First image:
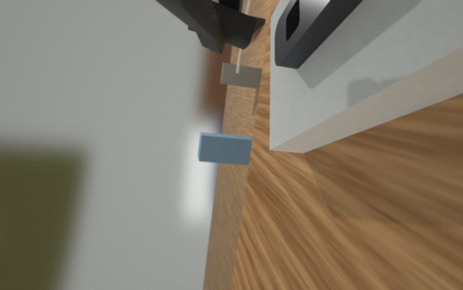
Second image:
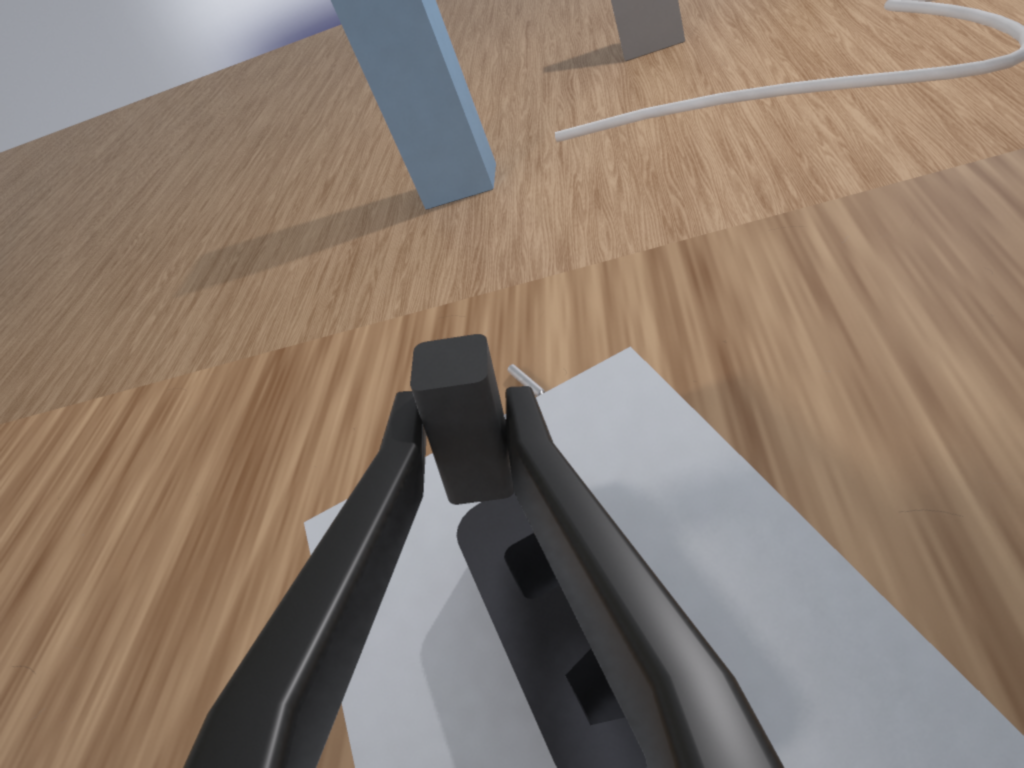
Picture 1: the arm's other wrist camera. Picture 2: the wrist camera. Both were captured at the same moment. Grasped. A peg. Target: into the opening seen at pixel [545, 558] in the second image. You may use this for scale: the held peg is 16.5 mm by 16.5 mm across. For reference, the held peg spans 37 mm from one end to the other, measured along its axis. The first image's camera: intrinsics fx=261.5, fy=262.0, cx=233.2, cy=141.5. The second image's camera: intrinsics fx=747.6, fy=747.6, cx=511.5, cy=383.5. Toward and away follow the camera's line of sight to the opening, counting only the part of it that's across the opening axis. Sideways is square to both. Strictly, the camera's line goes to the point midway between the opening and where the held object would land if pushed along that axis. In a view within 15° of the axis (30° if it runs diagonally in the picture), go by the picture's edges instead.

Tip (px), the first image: (249, 34)
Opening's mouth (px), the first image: (292, 20)
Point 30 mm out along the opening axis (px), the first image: (243, 10)
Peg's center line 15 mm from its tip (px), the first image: (227, 26)
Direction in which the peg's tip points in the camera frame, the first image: [0.94, 0.25, 0.24]
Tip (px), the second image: (481, 475)
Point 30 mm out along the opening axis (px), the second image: (506, 482)
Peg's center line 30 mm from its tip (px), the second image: (456, 385)
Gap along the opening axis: 22.1 mm
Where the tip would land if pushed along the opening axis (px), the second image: (510, 529)
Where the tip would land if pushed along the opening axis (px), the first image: (282, 40)

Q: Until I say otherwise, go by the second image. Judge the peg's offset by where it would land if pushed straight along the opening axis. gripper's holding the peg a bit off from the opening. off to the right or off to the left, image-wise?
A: to the left

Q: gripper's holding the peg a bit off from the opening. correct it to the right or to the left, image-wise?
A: to the right

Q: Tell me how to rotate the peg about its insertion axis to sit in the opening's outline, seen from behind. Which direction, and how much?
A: Counterclockwise, 20.0 degrees

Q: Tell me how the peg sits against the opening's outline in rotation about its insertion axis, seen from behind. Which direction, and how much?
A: Clockwise, 20.0 degrees

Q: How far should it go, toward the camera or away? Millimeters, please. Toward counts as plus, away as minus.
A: +14.1 mm

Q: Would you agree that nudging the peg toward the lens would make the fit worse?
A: No

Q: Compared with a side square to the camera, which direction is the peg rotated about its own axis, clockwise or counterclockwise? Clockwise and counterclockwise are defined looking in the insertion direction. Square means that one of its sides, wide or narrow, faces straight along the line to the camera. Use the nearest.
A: Clockwise

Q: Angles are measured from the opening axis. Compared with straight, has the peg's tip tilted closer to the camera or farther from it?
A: Farther from the camera.

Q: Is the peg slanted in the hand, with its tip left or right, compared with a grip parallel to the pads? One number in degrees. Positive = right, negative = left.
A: 9.6

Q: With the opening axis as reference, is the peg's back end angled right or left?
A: Right

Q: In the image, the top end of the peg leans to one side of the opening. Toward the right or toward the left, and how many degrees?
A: Toward the right, 8.8°
